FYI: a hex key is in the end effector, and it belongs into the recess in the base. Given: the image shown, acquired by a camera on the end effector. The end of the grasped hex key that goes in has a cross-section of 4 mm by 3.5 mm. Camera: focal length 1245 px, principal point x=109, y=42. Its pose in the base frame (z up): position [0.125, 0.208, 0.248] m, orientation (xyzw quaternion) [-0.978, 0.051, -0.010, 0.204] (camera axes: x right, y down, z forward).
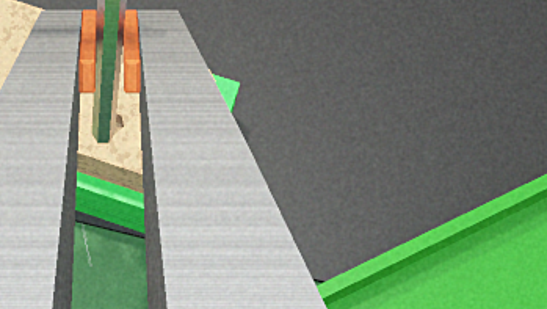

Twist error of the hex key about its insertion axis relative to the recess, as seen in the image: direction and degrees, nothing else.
counterclockwise 19°
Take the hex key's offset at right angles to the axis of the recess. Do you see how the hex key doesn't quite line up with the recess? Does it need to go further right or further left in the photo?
It needs to go further right.
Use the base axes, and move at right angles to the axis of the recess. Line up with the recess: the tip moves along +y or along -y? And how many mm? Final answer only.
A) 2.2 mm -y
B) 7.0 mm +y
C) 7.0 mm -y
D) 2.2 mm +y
B
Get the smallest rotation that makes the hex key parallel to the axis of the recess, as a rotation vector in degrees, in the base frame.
[1, -2, 0]
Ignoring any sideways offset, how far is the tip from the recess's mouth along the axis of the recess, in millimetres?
14.2 mm
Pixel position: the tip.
x=103, y=134
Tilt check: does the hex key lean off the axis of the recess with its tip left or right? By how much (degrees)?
2° left
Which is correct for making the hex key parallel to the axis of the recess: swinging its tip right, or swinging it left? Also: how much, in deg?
2° right
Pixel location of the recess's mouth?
x=111, y=123
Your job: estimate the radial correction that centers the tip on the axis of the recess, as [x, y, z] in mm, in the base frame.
[2.3, 7.0, 0.0]
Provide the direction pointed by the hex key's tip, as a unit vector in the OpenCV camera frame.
[-0.03, 0.42, 0.91]
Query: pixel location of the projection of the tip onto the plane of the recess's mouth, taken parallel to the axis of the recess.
x=103, y=159
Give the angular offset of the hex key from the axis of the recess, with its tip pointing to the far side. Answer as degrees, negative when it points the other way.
-1
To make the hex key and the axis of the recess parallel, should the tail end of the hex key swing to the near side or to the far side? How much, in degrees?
1° to the near side
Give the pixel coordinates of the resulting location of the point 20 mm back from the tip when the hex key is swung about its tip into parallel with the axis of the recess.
x=102, y=92
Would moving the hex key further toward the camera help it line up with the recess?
No
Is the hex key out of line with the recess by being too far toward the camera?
Yes
